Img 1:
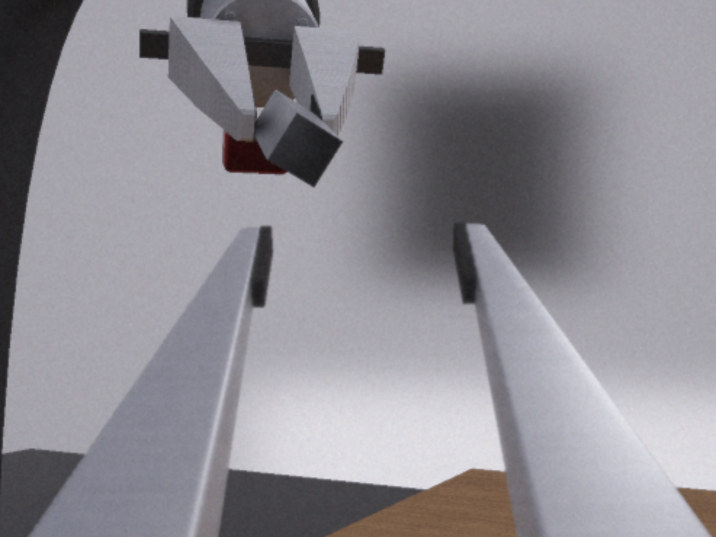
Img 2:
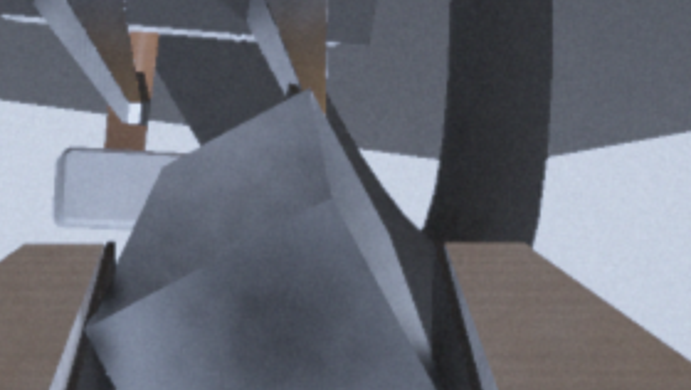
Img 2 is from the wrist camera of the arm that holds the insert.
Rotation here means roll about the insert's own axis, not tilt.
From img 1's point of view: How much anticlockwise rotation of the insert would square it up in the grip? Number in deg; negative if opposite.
28
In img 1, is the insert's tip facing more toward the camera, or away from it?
toward
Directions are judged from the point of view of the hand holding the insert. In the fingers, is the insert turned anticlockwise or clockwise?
anticlockwise
